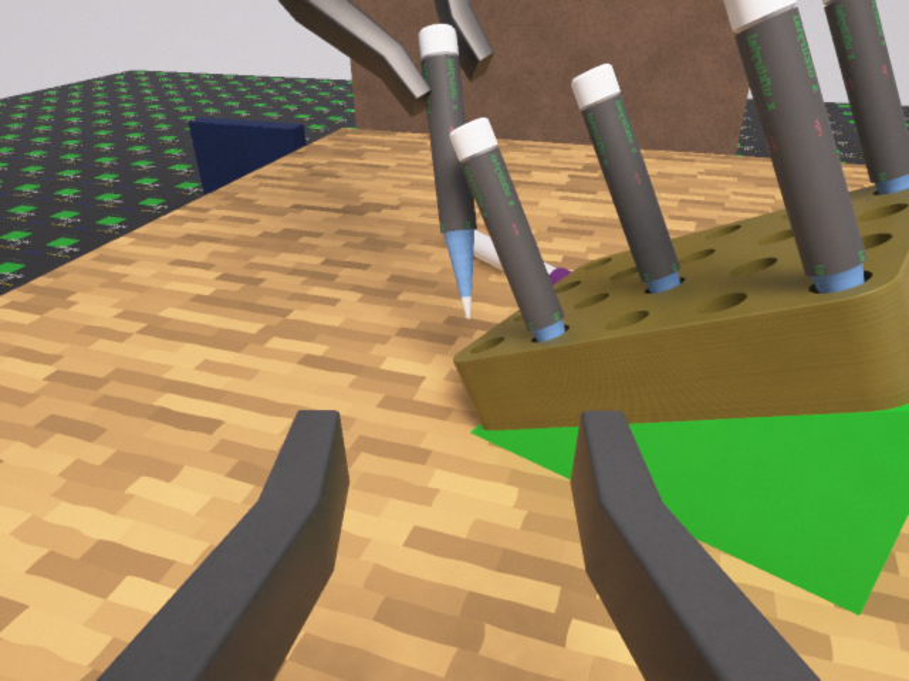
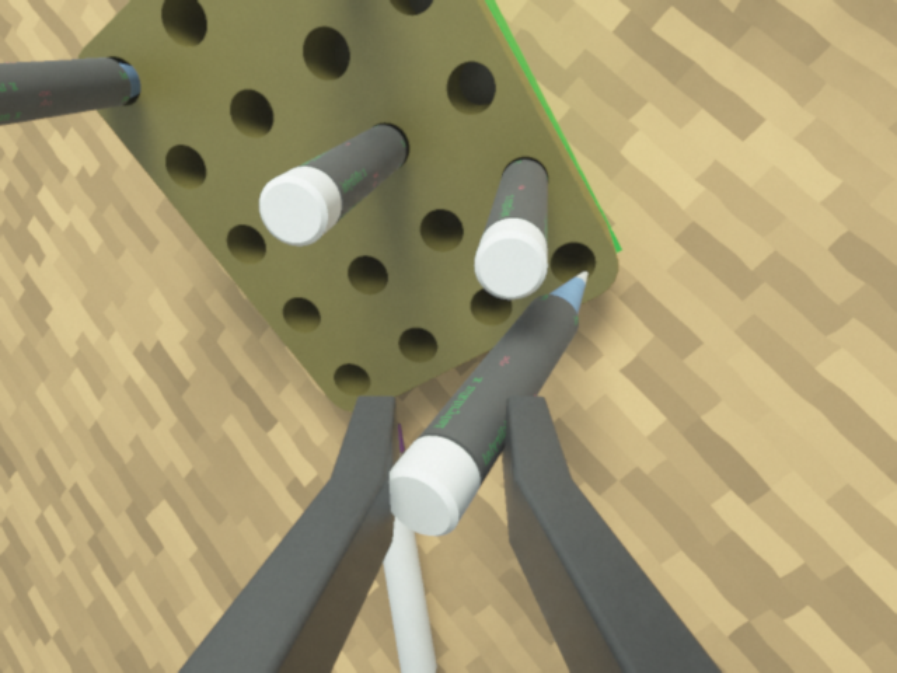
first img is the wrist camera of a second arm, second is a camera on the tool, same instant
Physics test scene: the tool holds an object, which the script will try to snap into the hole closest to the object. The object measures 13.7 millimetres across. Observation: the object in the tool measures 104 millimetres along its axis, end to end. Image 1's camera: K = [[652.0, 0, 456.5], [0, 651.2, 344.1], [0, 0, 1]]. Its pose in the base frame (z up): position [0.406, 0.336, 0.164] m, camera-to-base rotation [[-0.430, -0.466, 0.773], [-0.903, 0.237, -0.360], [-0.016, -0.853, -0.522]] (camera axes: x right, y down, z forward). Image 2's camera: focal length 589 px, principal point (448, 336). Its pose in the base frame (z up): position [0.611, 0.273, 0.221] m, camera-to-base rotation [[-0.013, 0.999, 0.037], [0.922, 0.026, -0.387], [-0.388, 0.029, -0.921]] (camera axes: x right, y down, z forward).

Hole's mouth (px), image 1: (487, 345)
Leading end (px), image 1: (468, 318)
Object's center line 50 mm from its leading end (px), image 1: (453, 183)
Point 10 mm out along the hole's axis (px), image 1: (477, 321)
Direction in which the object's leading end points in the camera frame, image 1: [0.11, 0.99, 0.12]
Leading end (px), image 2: (585, 273)
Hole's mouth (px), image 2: (572, 263)
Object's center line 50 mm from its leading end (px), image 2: (529, 351)
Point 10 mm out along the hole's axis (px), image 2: (574, 274)
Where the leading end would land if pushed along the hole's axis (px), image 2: (583, 259)
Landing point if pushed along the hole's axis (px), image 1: (481, 349)
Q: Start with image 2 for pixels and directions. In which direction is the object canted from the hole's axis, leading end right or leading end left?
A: Right
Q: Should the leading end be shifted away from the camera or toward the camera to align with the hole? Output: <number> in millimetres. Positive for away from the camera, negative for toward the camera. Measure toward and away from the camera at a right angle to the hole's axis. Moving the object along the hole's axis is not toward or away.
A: +0.9
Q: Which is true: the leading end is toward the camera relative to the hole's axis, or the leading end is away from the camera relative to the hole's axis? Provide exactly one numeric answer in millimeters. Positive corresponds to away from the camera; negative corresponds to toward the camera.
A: -0.9
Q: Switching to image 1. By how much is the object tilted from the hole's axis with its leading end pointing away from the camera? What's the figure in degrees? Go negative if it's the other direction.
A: -6
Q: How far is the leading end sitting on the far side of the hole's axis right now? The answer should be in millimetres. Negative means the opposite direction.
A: -2.2
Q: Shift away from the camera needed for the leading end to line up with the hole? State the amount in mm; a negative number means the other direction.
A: +2.2
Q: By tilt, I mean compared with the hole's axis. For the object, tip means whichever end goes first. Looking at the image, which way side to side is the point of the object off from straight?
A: Left
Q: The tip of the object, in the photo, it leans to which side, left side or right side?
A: left
